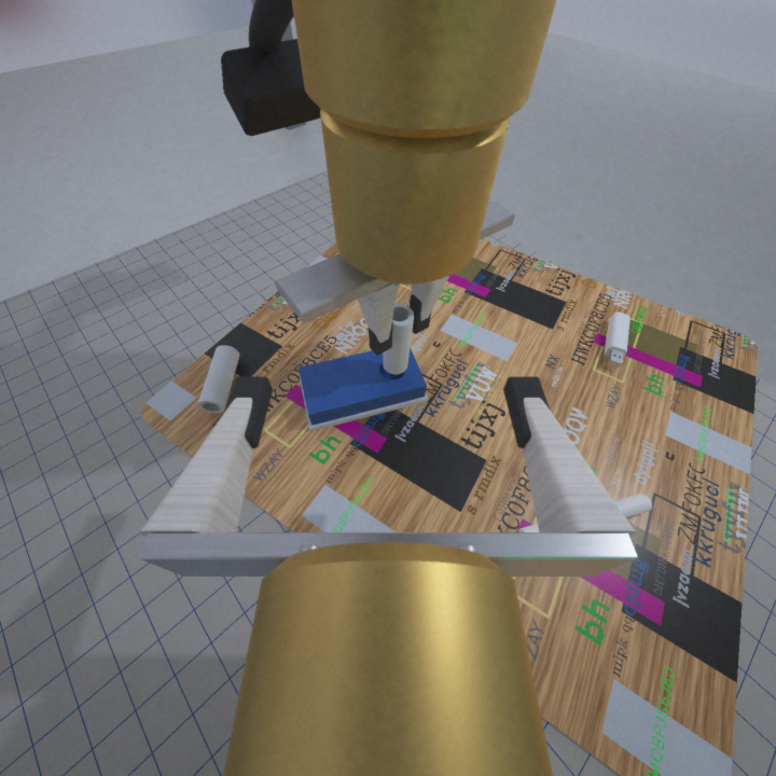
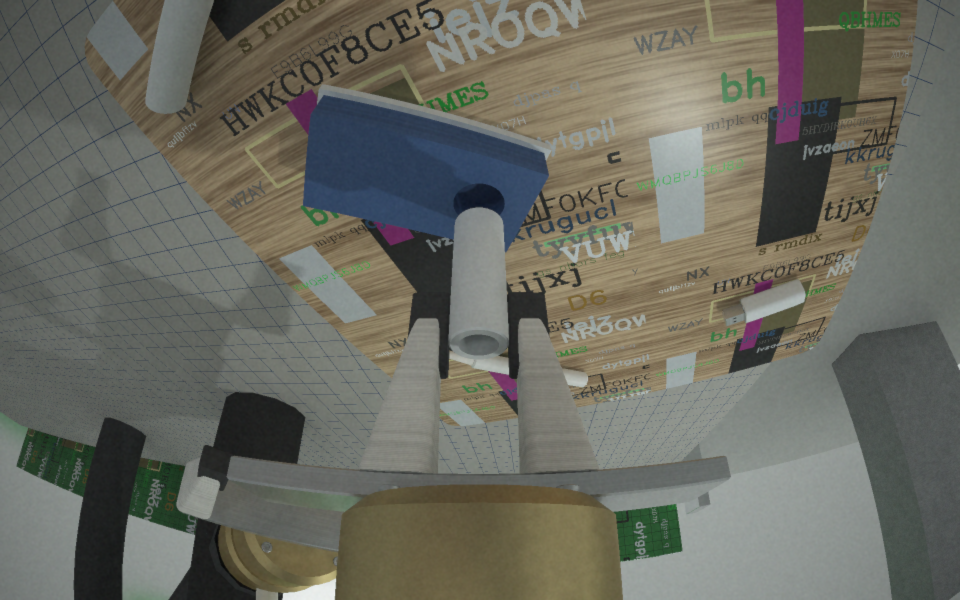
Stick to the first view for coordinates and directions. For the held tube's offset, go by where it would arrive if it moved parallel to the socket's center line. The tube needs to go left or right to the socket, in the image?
Left
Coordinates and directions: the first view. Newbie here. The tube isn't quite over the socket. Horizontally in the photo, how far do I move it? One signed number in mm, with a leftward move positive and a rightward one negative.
+1.6 mm
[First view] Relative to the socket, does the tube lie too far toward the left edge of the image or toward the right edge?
It lies too far toward the right edge.
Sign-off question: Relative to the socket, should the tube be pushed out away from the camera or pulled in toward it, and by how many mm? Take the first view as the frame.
Out away from the camera, 2.0 mm
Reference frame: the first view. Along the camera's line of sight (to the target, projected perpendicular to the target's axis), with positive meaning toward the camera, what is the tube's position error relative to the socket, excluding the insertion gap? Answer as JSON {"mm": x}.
{"mm": 2.0}
